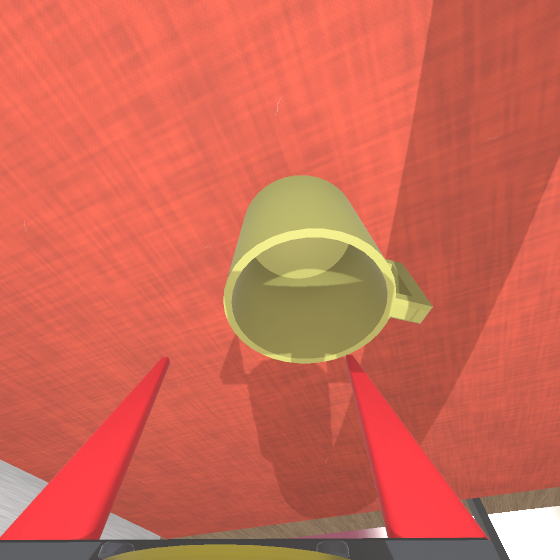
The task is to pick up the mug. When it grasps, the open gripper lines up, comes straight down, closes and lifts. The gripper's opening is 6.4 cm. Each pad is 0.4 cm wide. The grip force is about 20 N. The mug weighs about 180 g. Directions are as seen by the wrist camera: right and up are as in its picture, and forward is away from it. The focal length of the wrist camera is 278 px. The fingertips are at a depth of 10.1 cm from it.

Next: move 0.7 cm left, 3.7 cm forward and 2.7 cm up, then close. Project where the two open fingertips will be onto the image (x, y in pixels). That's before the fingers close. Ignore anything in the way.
(185, 283) and (313, 281)

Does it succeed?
Yes.

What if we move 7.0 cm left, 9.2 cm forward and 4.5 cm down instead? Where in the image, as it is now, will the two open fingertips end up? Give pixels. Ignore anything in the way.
(121, 387) and (213, 386)

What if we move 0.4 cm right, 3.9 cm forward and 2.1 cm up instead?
(209, 295) and (335, 293)

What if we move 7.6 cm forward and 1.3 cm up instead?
(216, 305) and (317, 304)

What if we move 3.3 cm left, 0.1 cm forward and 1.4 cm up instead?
(81, 321) and (255, 318)
